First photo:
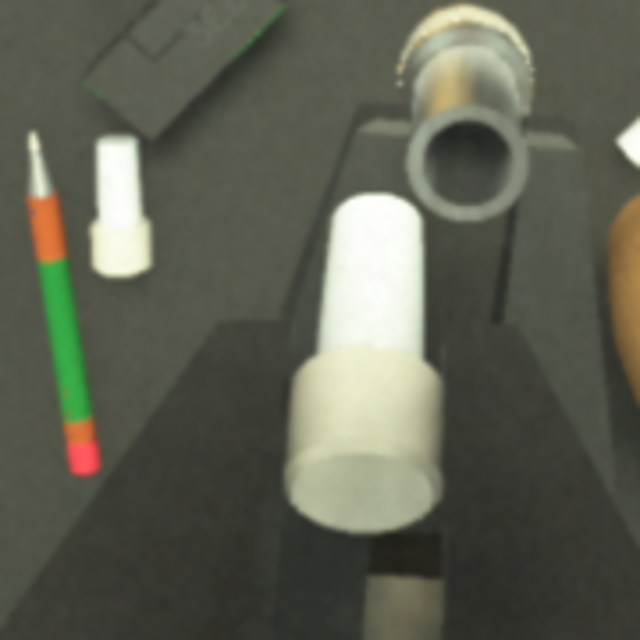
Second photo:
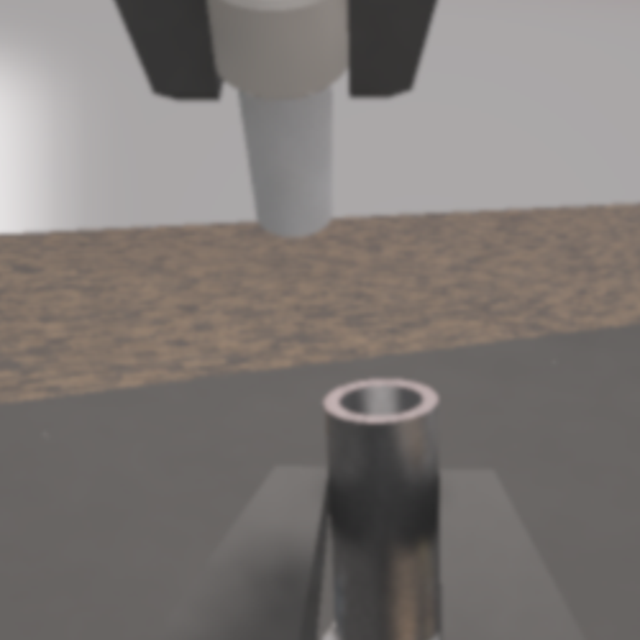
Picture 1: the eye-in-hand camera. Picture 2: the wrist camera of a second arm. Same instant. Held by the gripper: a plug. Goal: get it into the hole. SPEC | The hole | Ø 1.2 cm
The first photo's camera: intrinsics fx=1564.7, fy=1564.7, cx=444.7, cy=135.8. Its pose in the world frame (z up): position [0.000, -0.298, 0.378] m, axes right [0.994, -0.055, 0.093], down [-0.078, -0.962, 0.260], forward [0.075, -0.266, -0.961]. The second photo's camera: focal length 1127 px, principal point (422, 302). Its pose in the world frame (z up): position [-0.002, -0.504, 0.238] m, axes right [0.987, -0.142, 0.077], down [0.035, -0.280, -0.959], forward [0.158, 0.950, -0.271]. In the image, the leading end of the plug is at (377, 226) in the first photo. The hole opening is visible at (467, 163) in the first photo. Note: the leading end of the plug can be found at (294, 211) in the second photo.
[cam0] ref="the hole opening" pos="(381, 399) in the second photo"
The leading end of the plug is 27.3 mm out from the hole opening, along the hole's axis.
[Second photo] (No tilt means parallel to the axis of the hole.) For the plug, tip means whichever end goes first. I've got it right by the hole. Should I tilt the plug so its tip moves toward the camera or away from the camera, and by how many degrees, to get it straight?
Tip toward the camera, 28°
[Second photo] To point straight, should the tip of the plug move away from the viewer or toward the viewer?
toward
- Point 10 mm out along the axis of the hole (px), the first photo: (468, 186)
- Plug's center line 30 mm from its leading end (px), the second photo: (279, 11)
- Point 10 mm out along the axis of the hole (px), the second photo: (378, 332)
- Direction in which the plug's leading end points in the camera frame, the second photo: [-0.02, 0.71, 0.71]
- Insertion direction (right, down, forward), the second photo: [0.02, 0.96, 0.29]
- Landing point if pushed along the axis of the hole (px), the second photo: (305, 402)
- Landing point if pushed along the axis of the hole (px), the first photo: (387, 158)
